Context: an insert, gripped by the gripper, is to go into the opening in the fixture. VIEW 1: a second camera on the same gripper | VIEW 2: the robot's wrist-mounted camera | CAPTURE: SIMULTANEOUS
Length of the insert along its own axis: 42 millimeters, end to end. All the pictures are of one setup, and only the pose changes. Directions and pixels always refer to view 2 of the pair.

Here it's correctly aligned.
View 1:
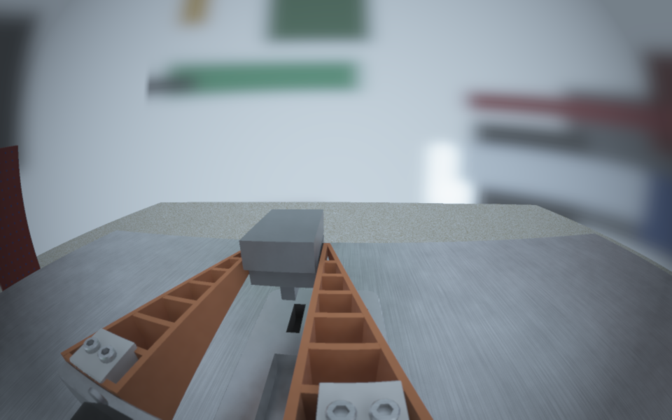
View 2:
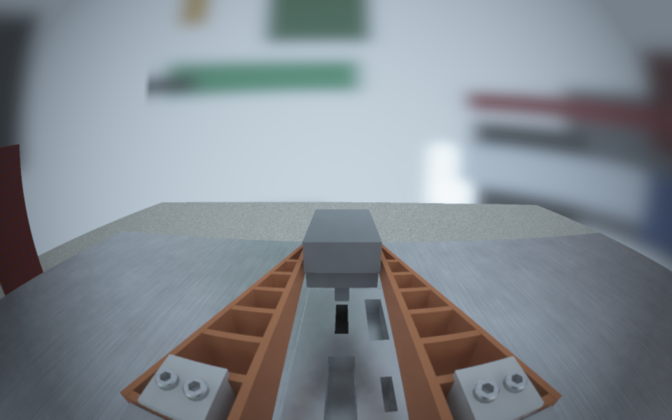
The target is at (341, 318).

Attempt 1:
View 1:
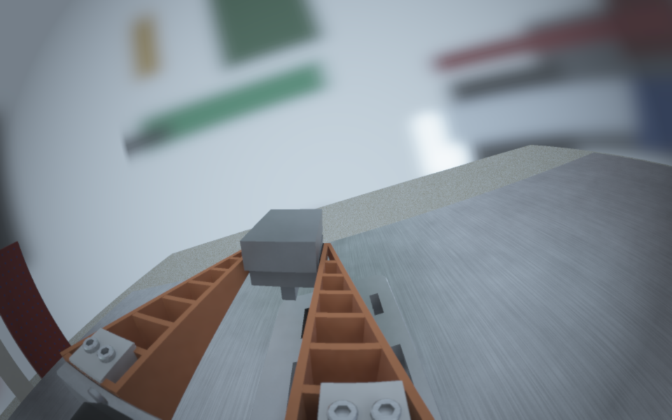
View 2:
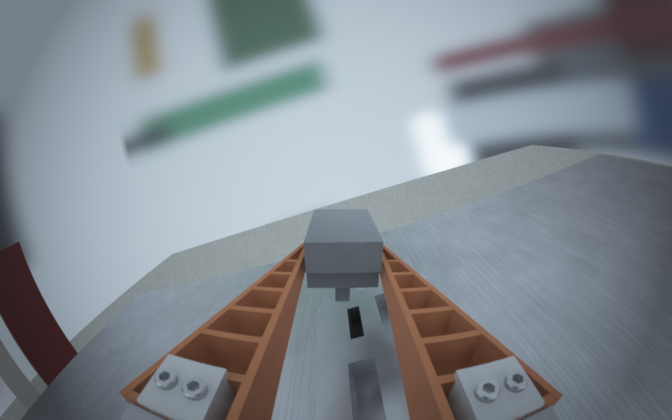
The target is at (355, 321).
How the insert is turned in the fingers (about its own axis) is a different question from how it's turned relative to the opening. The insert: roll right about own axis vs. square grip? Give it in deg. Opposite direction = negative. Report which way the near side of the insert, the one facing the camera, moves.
2

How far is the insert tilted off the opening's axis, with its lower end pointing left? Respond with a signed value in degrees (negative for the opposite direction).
17

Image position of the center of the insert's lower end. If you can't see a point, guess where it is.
(341, 287)

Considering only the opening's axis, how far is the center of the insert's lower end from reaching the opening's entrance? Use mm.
26.4 mm

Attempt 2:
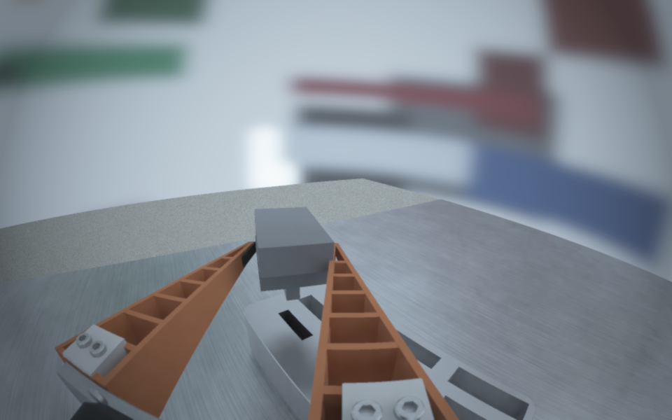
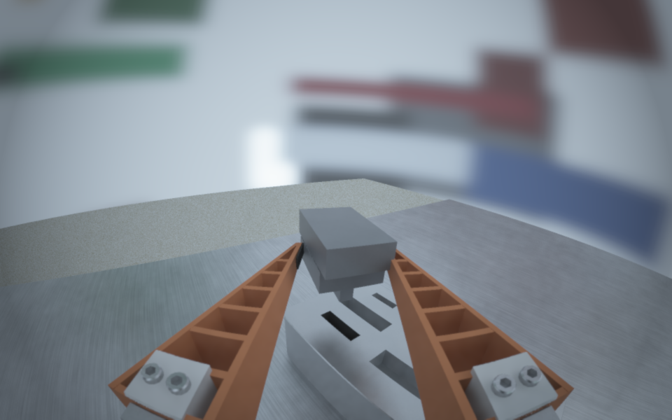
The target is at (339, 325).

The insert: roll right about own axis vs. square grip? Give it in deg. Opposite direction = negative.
21

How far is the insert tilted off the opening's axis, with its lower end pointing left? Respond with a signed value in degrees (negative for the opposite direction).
0

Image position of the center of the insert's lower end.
(336, 286)

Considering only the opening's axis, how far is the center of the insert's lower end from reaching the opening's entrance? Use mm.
28.2 mm

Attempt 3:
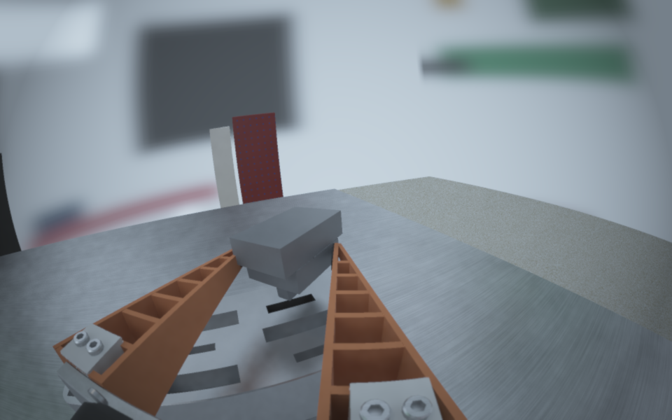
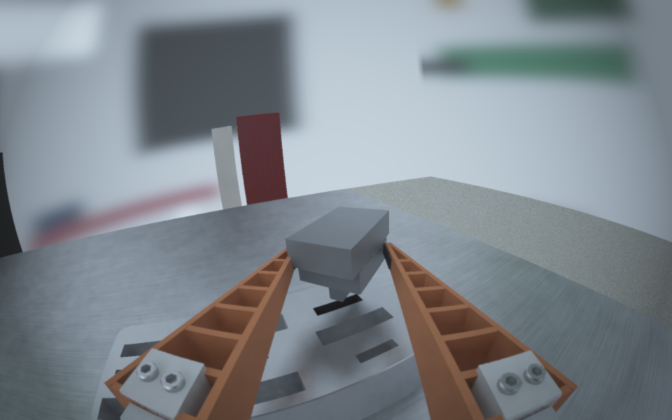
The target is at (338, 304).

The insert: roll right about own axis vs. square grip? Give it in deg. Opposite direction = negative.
-26

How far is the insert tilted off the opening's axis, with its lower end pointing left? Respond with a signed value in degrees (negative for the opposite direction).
0

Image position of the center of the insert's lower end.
(347, 287)

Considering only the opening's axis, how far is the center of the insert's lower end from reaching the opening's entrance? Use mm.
10.5 mm

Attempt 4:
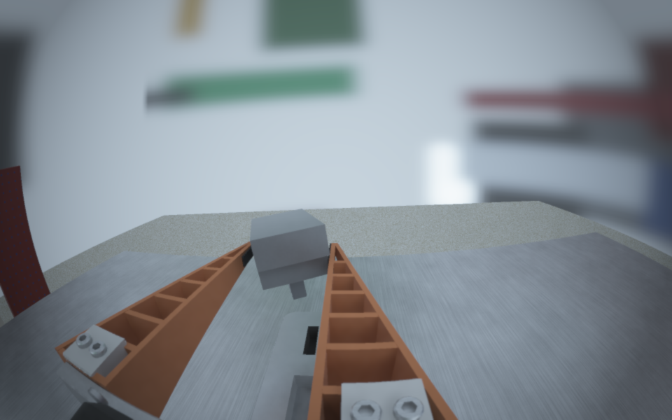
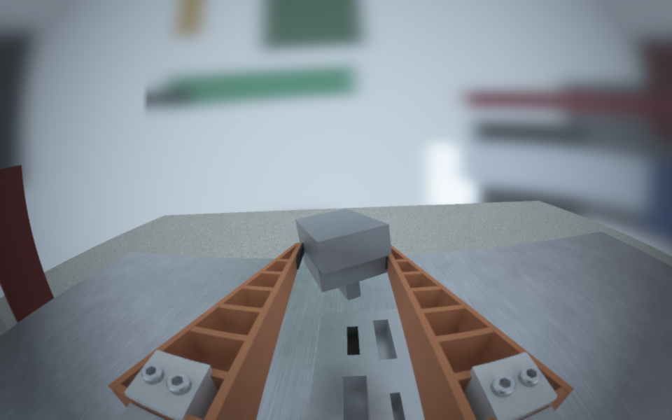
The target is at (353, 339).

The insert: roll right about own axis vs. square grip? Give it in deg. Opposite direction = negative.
20

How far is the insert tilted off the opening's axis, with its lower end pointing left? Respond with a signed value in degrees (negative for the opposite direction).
-6

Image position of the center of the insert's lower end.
(345, 287)

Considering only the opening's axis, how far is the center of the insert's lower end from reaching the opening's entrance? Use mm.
49.1 mm

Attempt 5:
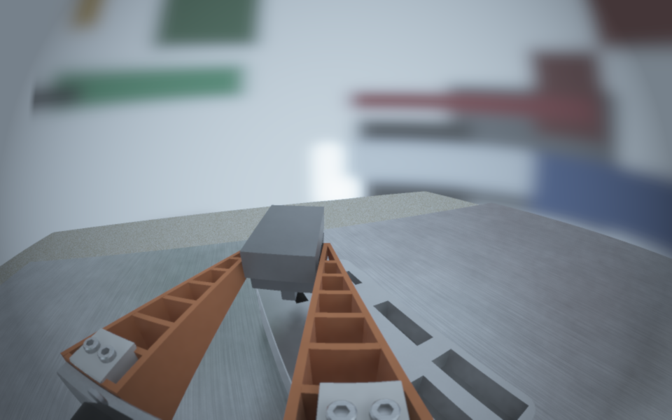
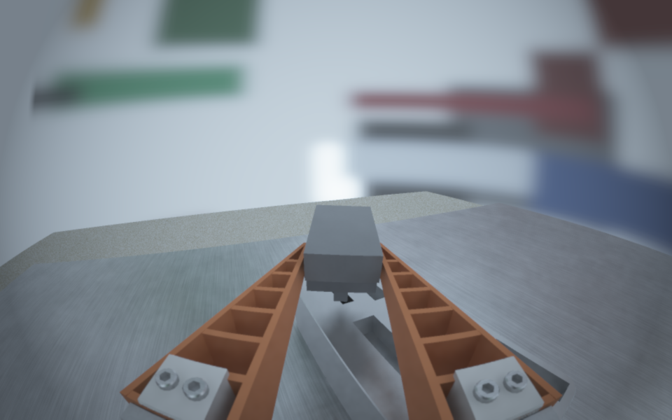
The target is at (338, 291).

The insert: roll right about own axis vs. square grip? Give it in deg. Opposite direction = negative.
0

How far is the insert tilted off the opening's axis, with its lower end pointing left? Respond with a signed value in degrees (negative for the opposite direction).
2

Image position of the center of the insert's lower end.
(340, 285)

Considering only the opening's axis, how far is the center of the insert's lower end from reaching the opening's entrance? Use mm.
13.8 mm
